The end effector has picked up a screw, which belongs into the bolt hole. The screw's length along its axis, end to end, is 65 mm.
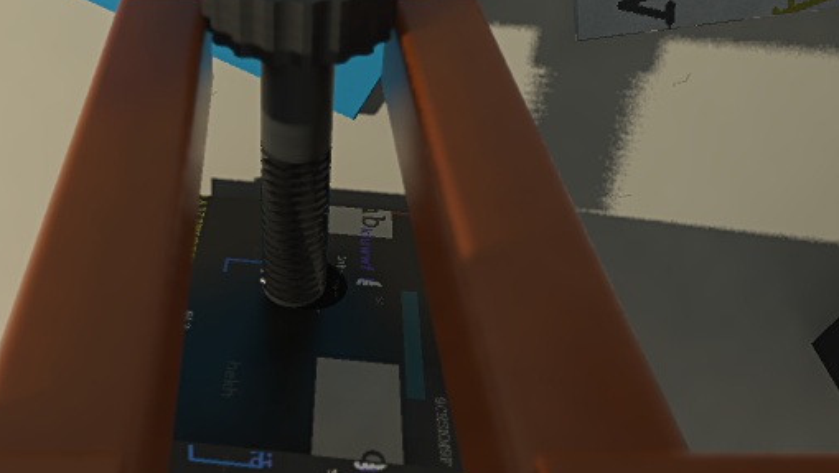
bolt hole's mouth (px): [311, 282]
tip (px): [293, 284]
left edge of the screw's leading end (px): [262, 282]
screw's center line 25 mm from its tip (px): [295, 176]
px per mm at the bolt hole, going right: 5.3
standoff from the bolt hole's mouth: 2.0 mm
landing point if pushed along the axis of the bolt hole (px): [293, 292]
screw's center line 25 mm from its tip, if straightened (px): [300, 175]

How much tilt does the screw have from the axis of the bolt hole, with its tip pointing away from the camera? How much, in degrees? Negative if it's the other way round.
1.1

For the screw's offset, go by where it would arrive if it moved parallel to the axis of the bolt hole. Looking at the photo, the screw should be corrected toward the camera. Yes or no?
No

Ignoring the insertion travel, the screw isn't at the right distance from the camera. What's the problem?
It's too close to the camera.

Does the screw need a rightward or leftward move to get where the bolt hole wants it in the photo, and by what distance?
Rightward, 3.3 mm

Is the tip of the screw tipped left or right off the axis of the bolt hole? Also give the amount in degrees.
1.8 degrees right

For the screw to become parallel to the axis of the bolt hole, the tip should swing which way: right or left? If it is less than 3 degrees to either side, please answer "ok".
ok
